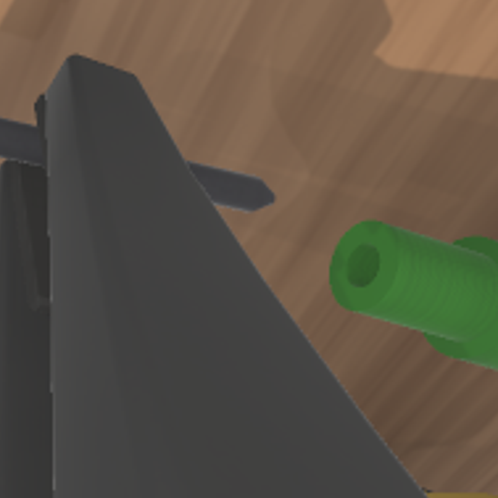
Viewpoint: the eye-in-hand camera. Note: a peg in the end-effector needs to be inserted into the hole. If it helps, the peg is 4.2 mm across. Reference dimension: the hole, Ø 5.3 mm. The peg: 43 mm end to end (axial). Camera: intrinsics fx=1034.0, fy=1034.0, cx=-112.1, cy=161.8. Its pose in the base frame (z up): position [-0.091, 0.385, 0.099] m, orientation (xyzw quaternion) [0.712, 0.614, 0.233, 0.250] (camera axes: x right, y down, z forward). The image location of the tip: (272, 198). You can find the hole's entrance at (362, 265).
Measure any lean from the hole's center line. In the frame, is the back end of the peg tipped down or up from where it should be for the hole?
down

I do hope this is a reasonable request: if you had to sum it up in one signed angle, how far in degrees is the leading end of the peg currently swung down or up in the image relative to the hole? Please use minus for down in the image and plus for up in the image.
+4°

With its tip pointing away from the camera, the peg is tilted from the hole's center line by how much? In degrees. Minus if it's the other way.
-3

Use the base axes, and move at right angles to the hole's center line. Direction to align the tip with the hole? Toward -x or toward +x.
+x

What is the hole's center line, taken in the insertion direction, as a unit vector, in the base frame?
[0.50, 0.87, 0.00]

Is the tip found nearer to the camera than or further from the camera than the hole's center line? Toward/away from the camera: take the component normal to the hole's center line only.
further

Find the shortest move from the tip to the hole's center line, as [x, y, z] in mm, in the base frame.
[1.7, -1.0, 4.6]
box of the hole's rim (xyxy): [346, 243, 380, 287]
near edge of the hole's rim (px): (378, 270)
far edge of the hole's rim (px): (347, 260)
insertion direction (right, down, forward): [0.93, 0.27, 0.26]
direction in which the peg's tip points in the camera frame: [0.96, 0.21, 0.21]
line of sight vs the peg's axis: 58 deg
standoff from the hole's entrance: 12 mm
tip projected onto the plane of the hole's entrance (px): (358, 225)
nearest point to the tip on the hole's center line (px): (274, 238)
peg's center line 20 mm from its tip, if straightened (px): (119, 150)
